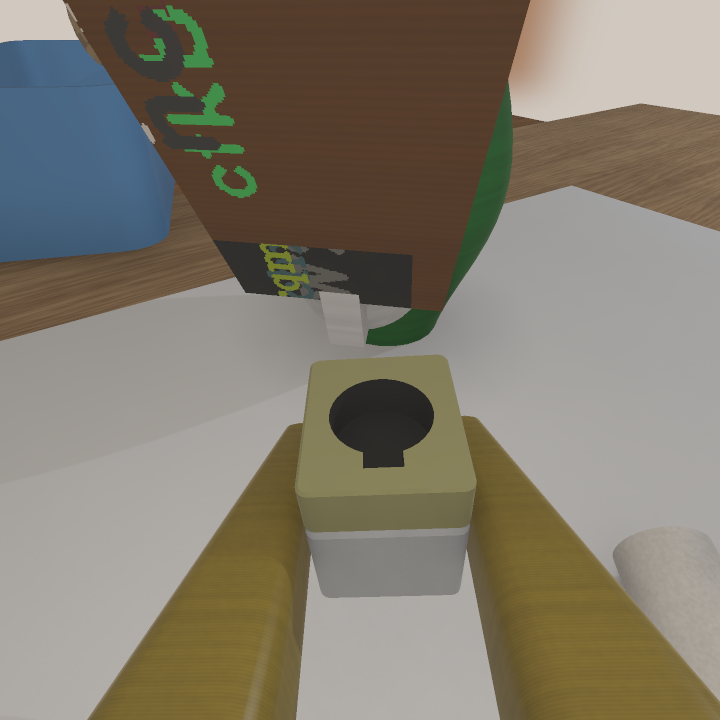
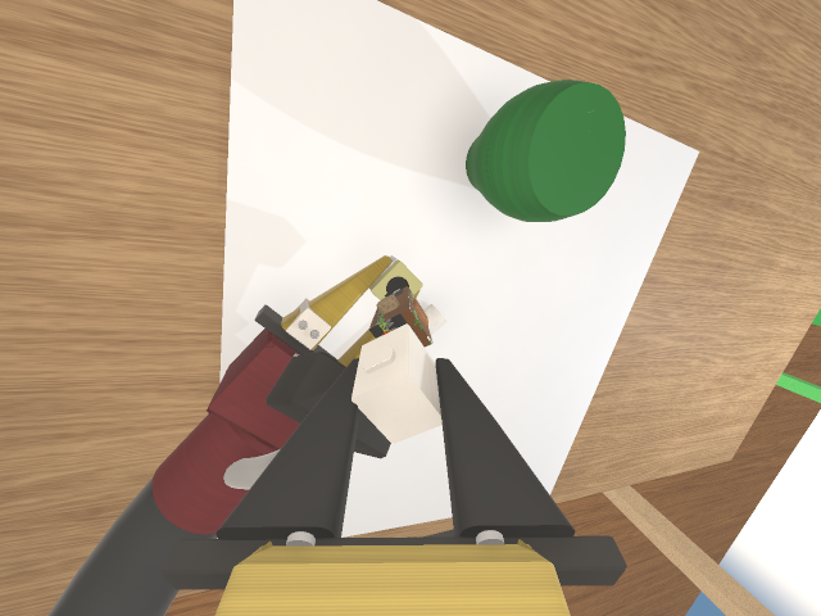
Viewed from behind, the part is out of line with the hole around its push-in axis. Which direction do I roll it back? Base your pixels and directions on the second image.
Counterclockwise

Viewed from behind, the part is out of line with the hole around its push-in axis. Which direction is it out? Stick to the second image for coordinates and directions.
Clockwise

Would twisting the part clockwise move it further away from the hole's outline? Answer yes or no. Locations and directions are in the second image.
Yes

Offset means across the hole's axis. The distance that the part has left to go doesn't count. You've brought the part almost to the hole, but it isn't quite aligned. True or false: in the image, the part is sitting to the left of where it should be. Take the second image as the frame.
True

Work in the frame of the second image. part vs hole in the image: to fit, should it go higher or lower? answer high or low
high

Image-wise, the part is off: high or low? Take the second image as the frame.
Low

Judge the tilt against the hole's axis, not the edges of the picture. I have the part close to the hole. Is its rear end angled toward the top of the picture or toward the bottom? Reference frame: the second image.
Bottom

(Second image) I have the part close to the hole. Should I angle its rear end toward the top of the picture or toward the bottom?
Top

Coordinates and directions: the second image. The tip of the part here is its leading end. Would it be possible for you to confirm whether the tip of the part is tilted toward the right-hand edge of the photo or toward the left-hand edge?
It is tilted toward the right-hand edge.

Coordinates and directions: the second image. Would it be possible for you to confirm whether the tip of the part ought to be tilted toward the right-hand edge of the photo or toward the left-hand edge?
It ought to be tilted toward the left-hand edge.

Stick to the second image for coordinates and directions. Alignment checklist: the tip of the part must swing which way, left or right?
left
